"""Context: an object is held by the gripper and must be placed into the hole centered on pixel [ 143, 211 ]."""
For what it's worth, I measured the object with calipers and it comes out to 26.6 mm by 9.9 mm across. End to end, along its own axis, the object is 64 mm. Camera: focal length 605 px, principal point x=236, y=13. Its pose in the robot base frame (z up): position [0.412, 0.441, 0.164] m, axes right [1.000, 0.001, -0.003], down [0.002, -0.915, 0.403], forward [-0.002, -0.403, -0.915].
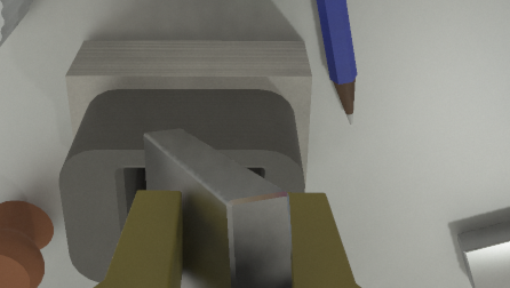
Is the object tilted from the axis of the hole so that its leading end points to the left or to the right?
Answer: left
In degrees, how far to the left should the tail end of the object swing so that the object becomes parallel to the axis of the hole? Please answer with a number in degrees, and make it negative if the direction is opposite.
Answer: +15
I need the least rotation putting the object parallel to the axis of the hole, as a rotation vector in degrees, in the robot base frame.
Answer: [24, -20, 0]
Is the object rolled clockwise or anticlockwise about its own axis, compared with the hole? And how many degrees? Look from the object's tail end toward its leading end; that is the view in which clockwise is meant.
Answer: 1 degree clockwise
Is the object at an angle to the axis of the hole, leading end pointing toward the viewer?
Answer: no
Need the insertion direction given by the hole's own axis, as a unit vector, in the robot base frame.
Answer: [0.00, 0.00, -1.00]
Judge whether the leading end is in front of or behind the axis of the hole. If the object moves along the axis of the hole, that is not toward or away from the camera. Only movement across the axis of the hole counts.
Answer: in front
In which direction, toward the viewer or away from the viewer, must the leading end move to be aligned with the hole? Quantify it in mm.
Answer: 23.4 mm away
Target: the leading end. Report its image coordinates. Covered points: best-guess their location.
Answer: x=166, y=184
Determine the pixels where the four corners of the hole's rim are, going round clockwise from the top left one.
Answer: x=121, y=171, x=160, y=171, x=164, y=247, x=128, y=247
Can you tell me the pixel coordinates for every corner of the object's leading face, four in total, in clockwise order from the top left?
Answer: x=145, y=134, x=180, y=130, x=186, y=233, x=151, y=239
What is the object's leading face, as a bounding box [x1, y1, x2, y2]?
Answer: [145, 130, 186, 239]
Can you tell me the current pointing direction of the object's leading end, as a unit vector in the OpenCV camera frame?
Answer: [-0.34, 0.03, 0.94]
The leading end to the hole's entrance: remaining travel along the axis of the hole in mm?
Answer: 15.5 mm
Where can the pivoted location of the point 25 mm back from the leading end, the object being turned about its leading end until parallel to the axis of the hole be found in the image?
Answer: x=152, y=264
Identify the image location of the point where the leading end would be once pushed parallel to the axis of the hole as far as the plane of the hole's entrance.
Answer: x=172, y=146
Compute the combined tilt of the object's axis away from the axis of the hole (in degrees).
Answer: 32
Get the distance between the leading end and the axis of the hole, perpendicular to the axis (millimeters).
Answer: 23.8
